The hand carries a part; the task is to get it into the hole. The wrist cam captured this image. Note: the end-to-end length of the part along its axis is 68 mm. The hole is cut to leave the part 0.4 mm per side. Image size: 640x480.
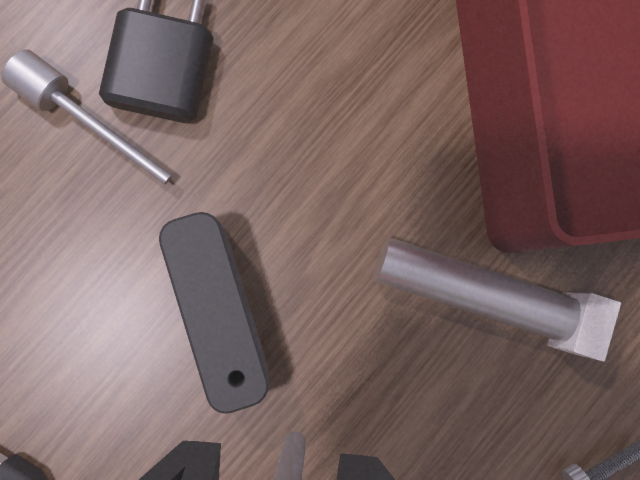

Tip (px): [295, 442]
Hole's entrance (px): [236, 378]
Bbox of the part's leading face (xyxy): [284, 431, 306, 453]
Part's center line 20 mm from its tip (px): [289, 472]
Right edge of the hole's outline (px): [244, 378]
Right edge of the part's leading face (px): [306, 442]
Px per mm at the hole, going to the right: 3.1
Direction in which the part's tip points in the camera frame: [0.00, 0.06, 1.00]
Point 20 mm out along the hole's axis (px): [232, 389]
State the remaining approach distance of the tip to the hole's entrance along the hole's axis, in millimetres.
Hard to tell from nearly end-on: about 74 to 96 mm. A side view would settle it.
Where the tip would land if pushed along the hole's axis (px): [284, 376]
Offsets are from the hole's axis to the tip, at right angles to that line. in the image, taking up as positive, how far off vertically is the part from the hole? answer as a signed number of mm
+1 mm
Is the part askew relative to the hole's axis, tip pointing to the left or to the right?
Right
